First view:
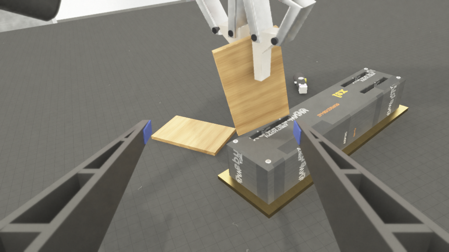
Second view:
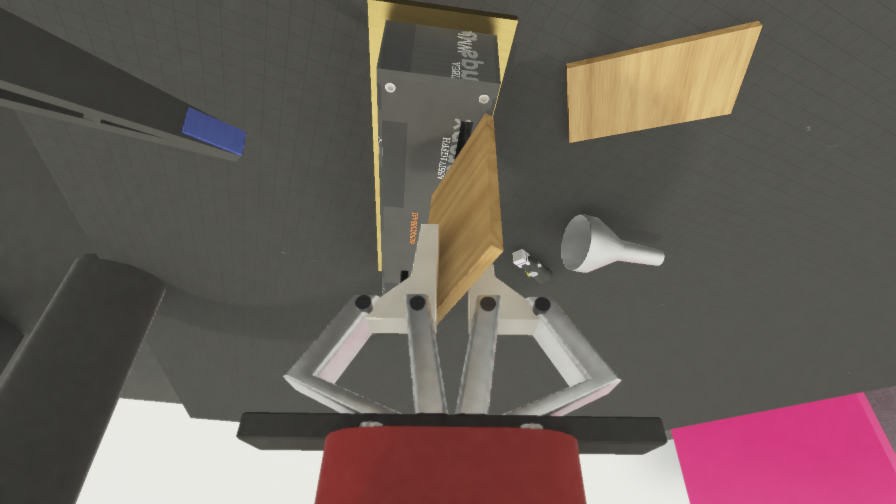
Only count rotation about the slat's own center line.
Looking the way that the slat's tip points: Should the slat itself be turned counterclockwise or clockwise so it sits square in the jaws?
counterclockwise
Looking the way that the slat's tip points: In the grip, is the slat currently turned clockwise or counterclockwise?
clockwise
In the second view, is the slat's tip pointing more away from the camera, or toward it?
away
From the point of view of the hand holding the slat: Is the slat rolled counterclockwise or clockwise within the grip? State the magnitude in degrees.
29° clockwise
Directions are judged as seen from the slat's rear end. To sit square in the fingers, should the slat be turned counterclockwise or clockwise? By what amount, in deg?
29° counterclockwise
